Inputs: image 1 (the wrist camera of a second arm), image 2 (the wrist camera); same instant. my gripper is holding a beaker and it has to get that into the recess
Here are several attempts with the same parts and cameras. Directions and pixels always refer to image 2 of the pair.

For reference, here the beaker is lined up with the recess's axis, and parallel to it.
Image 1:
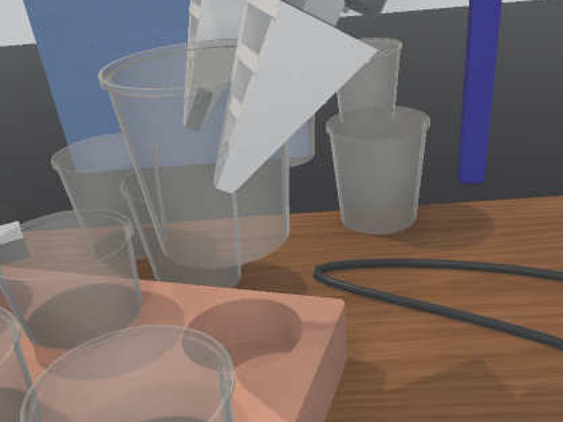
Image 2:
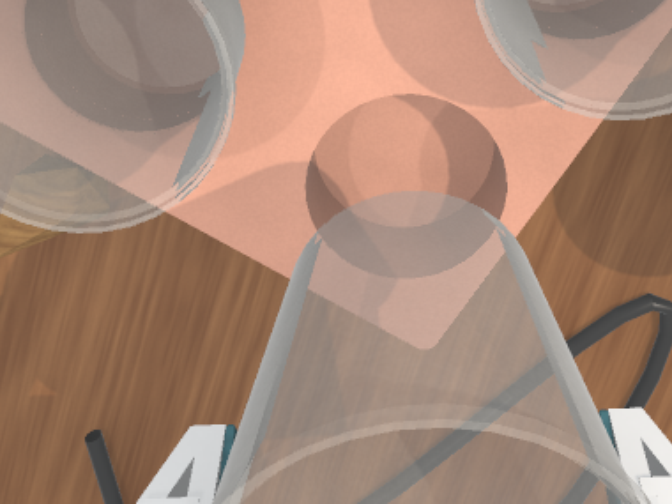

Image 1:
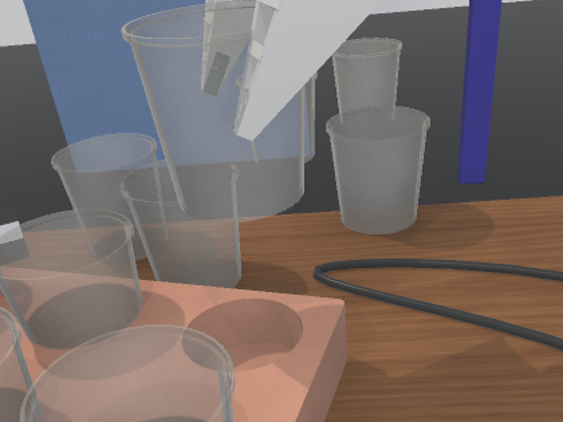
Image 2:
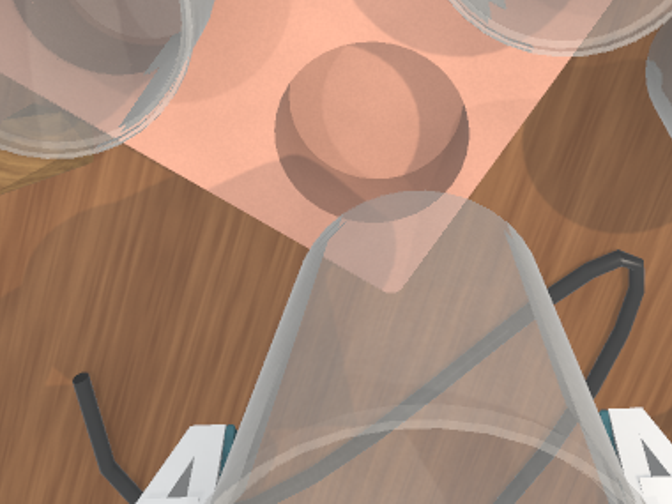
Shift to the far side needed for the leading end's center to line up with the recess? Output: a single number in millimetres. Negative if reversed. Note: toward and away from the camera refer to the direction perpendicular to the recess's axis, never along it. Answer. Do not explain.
-8.7
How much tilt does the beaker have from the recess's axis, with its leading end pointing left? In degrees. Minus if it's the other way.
0
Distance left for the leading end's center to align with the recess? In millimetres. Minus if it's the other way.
11.3
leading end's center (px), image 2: (419, 303)
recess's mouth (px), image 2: (372, 134)
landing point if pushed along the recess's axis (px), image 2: (417, 170)
